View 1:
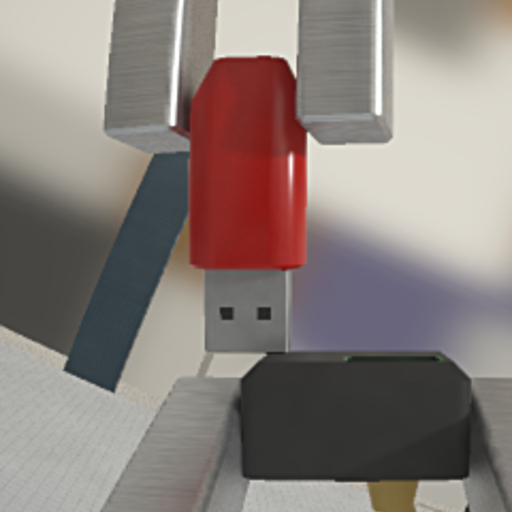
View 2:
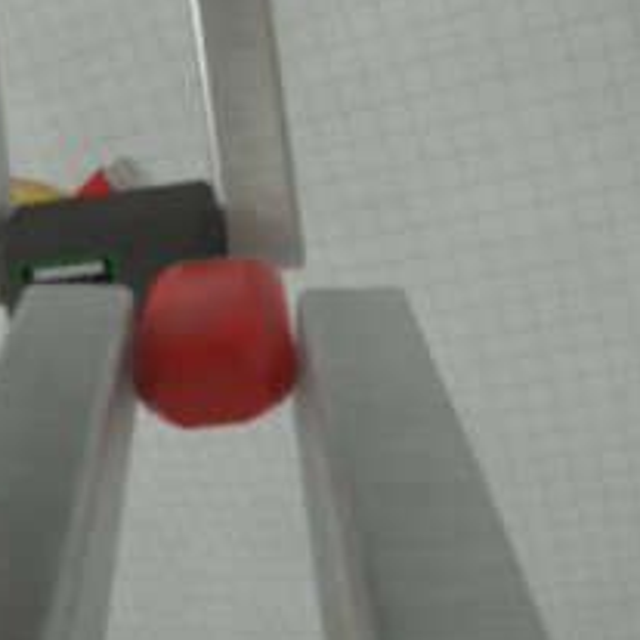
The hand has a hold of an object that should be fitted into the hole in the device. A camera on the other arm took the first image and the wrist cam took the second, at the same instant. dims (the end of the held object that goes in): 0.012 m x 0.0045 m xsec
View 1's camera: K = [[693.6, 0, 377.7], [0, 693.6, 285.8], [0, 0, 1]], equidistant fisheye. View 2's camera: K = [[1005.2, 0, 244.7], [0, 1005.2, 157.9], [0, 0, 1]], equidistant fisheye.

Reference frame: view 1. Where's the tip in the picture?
(248, 350)
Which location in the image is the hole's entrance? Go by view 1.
(393, 358)
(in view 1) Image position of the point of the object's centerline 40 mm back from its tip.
(250, 70)
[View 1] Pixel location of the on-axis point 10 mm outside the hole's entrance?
(393, 287)
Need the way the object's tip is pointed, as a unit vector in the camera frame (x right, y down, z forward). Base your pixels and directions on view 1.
[-0.01, 0.99, 0.10]
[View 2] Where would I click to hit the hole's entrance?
(68, 279)
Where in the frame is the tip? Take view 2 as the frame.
(220, 272)
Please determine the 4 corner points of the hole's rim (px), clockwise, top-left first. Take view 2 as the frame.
(19, 267), (110, 256), (117, 291), (27, 302)
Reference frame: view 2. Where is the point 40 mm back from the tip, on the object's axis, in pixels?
(212, 389)
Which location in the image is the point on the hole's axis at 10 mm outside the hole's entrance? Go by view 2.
(57, 310)
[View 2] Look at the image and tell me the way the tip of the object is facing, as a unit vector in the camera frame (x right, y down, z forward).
[-0.01, -0.17, 0.99]
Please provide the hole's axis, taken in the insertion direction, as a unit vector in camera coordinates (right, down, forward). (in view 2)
[-0.03, -0.27, 0.96]
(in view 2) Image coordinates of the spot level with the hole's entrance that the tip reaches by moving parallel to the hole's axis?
(220, 269)
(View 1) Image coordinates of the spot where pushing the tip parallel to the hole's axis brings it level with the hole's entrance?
(248, 357)
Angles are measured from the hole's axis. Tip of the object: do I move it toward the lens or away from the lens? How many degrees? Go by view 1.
Toward the lens, 6°
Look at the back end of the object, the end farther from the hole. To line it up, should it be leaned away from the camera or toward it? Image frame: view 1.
Away
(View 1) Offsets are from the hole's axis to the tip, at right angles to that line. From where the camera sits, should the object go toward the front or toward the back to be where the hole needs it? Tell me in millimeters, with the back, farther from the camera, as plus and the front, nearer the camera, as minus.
-2.4 mm
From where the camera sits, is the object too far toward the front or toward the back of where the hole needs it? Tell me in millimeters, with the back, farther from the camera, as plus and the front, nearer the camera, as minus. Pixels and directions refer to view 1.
+2.4 mm
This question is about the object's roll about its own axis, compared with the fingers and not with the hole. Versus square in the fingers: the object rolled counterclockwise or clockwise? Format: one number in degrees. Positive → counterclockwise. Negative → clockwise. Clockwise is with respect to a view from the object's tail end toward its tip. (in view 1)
8
